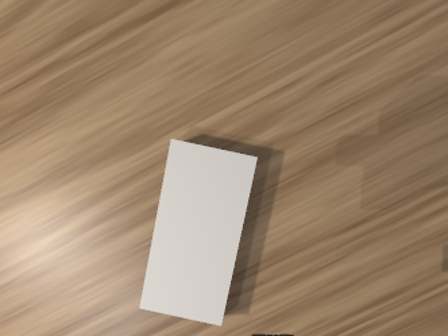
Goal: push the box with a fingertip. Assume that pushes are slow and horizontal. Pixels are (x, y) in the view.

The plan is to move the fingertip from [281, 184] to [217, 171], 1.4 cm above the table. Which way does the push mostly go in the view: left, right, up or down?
left

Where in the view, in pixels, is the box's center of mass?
[199, 233]

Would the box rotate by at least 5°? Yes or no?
Yes
